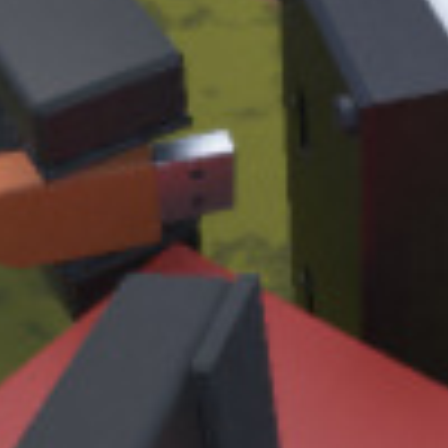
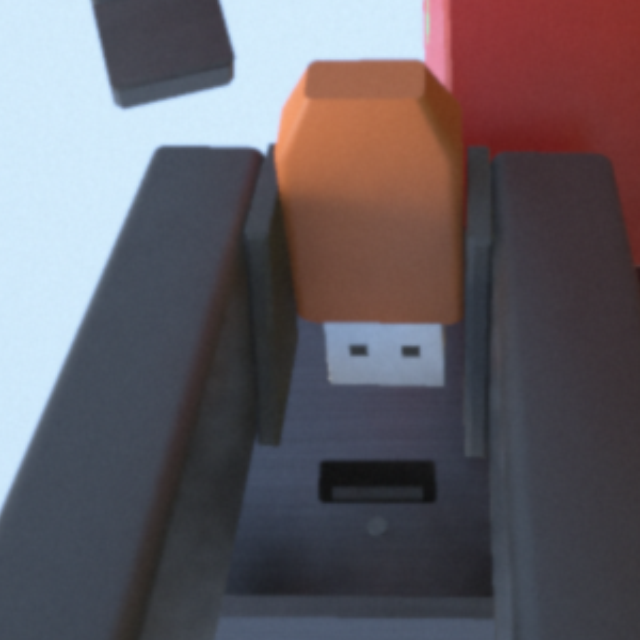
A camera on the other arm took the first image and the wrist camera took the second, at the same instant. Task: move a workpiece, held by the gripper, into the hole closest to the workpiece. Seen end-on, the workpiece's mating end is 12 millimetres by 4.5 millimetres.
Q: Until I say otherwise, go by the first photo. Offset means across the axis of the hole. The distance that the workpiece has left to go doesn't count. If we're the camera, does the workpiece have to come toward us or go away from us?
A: away from us

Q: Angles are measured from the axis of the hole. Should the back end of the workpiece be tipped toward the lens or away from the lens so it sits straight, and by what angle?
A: Away from the lens, 2°

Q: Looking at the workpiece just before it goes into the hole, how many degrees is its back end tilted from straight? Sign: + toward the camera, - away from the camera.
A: +2°

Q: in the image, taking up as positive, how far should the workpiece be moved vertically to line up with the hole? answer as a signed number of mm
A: +4.7 mm
